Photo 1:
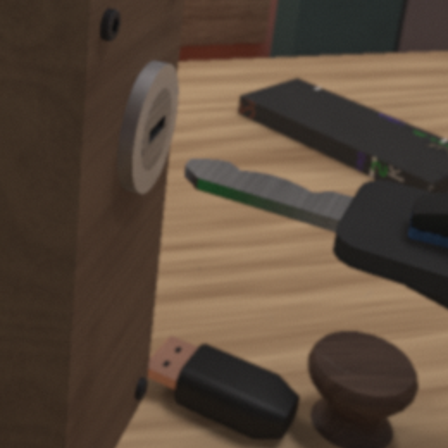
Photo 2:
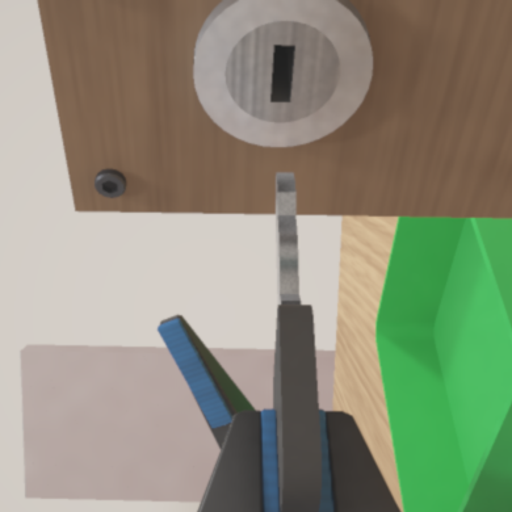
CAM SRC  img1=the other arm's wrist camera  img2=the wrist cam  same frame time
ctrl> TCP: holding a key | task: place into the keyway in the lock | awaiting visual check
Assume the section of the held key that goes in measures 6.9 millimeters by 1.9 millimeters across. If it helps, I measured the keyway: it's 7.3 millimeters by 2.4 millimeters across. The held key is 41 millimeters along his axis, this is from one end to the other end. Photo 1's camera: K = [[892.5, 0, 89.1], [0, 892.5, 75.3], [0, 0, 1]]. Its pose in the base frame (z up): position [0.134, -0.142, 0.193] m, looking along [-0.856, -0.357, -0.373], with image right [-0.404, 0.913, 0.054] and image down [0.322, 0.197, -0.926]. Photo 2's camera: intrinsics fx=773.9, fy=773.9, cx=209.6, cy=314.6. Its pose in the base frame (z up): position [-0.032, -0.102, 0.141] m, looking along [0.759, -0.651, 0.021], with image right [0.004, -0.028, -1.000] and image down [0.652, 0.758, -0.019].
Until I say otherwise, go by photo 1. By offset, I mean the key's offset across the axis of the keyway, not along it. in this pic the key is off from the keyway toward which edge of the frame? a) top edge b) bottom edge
b

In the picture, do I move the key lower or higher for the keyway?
Move it higher in the picture.

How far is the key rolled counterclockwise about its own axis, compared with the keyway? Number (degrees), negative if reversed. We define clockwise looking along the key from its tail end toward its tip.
2

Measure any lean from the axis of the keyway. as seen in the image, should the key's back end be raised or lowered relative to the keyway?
it should be raised.

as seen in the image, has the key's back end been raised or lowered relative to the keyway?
it's been lowered.

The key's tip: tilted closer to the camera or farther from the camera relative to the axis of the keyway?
farther

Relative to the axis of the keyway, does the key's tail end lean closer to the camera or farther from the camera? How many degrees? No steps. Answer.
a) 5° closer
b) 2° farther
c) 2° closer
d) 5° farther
a

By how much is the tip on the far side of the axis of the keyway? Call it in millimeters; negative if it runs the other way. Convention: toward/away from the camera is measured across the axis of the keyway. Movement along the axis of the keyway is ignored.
-7.5

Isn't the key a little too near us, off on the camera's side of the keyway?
Yes
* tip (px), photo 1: [187, 167]
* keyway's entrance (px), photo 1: [156, 129]
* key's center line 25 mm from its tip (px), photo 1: [366, 220]
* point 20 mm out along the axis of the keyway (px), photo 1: [288, 159]
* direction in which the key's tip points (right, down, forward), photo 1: [-0.87, -0.23, 0.44]
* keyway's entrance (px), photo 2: [282, 74]
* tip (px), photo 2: [284, 179]
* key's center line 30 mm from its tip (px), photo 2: [292, 413]
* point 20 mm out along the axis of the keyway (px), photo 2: [289, 190]
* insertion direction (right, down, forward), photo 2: [0.03, -0.76, 0.65]
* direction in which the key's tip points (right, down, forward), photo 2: [0.03, -0.82, 0.57]
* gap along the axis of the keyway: 7.7 mm
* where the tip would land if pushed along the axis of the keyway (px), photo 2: [282, 137]
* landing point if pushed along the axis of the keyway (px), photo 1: [136, 154]
